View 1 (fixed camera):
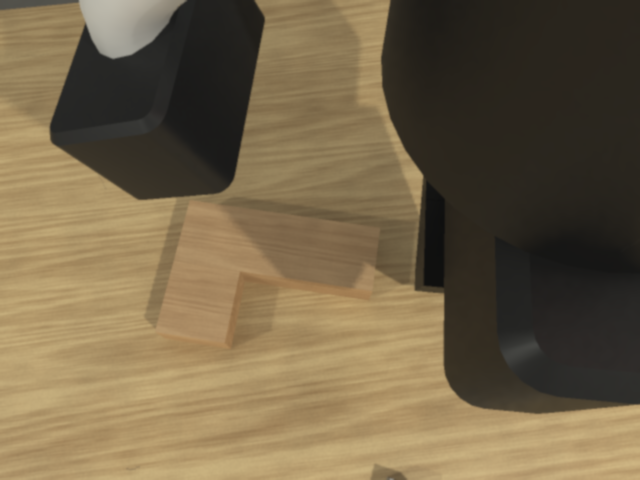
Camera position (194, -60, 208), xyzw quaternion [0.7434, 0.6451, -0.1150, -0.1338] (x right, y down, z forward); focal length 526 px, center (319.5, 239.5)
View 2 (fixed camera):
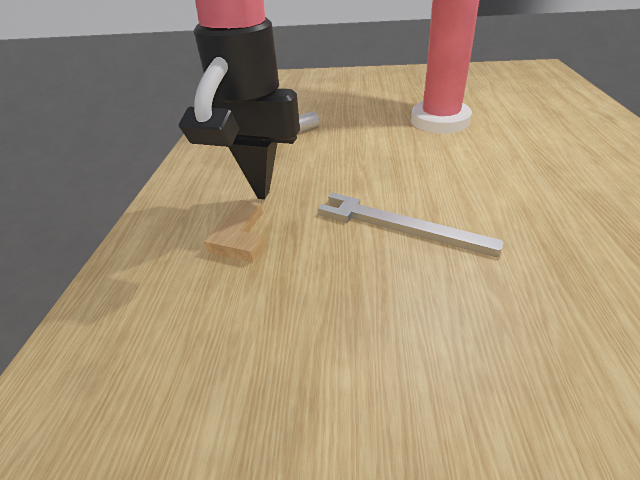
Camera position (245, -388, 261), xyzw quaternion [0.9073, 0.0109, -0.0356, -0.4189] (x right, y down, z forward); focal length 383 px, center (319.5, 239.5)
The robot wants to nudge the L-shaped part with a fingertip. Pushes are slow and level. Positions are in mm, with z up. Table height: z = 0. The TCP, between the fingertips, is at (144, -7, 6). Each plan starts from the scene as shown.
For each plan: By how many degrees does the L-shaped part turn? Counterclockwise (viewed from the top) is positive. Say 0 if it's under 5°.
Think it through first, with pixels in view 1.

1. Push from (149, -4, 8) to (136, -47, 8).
Center of mass: (259, 264)
Path: (443, 292) to (329, 275)
The line of the push goes through the center of mass.
That leaves almost no lever to turn it.
Answer: 0

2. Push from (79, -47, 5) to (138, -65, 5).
Center of mass: (259, 264)
Path: (311, 152) to (287, 288)
Looking along the push, its line passes 12 mm left of the center of mass.
Pushing on the left turns it clockwise.
Answer: -19

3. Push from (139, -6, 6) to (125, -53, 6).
Center of mass: (259, 264)
Path: (432, 269) to (311, 252)
Looking along the push, its line passes 9 mm right of the center of mass.
Pushing on the right turns it counterclockwise.
Answer: 7

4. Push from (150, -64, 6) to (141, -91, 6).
Center of mass: (259, 264)
Path: (293, 315) to (220, 304)
Looking along the push, its line passes 18 mm left of the center of mass.
Pushing on the left turns it clockwise.
Answer: -15

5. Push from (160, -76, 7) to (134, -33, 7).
Center of mass: (259, 264)
Path: (264, 347) to (365, 265)
Looking along the push, its line passes 27 mm right of the center of mass.
Pushing on the right turns it counterclockwise.
Answer: 19
